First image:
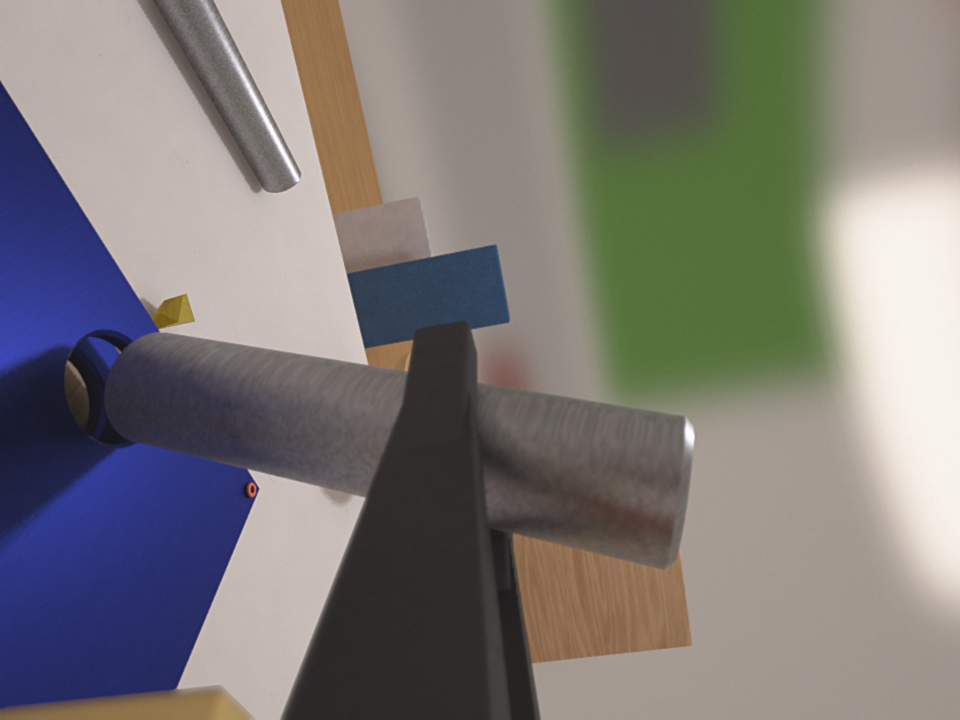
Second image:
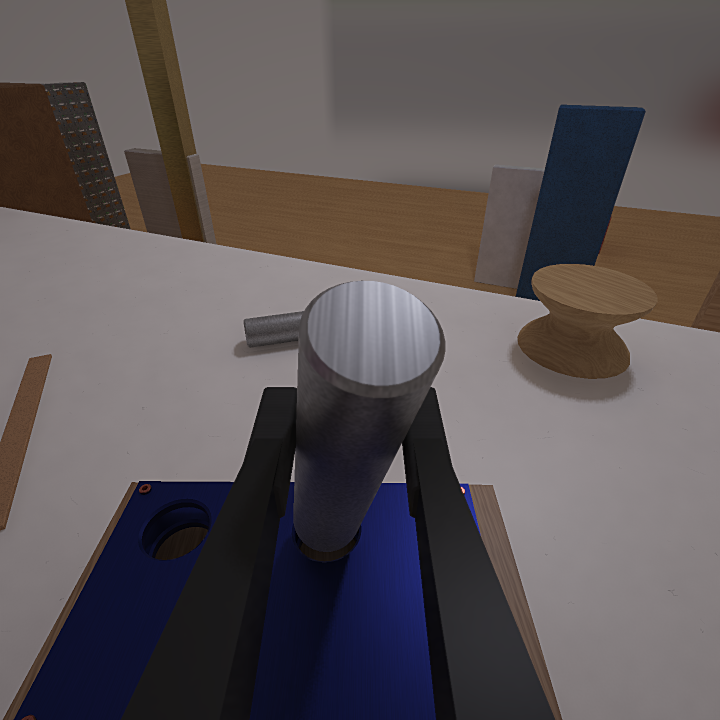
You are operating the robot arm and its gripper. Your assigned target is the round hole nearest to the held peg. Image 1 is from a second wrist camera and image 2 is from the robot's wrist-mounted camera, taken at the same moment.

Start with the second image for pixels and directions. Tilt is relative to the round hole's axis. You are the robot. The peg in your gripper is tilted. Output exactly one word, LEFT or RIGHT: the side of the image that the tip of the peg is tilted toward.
LEFT
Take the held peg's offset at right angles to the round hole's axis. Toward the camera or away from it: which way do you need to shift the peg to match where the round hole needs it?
Away
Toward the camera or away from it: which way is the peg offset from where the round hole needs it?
Toward
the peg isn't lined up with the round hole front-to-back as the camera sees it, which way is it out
forward, toward the camera
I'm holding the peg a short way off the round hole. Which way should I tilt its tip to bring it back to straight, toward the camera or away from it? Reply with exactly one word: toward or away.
toward
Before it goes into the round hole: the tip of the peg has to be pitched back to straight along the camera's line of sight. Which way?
Toward the lens
